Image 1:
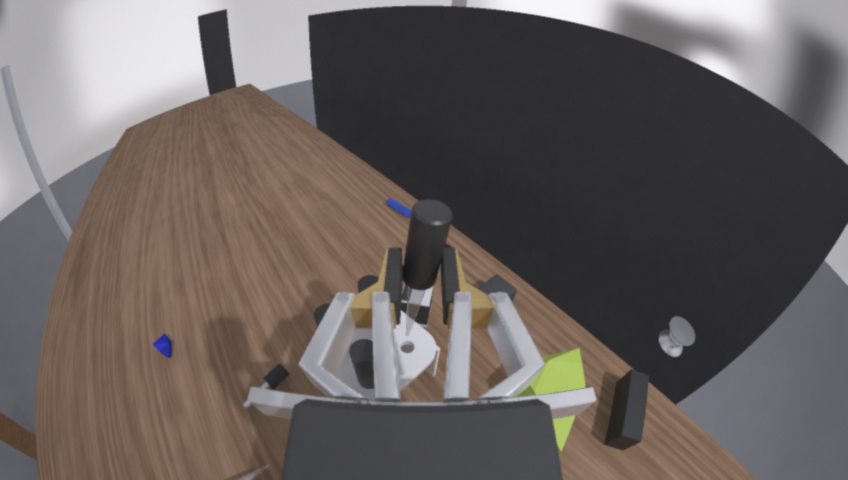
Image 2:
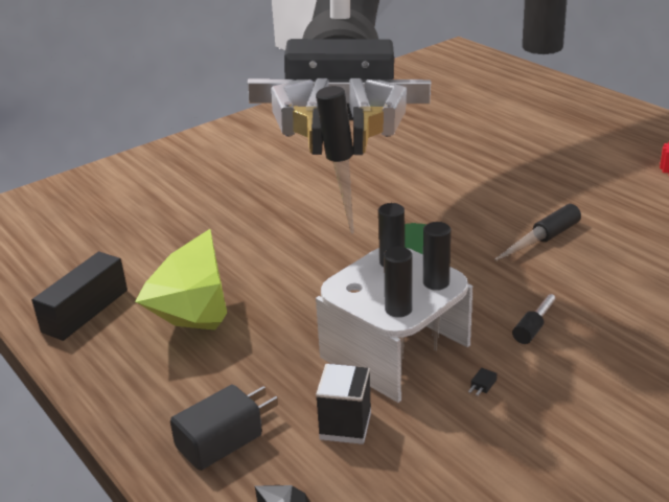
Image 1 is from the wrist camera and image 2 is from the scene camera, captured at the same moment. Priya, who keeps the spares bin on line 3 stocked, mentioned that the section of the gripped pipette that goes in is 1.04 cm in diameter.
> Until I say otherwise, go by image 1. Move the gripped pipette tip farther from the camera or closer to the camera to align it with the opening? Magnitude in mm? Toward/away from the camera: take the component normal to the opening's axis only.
Farther, 11.1 mm
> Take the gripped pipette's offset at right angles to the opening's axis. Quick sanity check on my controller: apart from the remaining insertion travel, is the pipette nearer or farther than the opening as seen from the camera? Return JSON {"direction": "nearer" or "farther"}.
{"direction": "nearer"}
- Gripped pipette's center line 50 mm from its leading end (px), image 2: [341, 162]
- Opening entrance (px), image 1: [407, 346]
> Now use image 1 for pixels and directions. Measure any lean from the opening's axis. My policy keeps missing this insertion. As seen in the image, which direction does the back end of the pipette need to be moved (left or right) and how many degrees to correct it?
Left, 6 degrees
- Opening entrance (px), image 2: [354, 287]
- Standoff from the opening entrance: 34.7 mm
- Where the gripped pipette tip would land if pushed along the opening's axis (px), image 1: [406, 360]
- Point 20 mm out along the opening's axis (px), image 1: [407, 332]
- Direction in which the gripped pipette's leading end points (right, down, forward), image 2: [0.14, 0.83, 0.54]
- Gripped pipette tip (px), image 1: [407, 335]
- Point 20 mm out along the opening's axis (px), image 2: [353, 261]
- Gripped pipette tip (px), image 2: [352, 232]
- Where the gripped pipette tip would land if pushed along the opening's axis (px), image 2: [354, 278]
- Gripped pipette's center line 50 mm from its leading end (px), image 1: [417, 284]
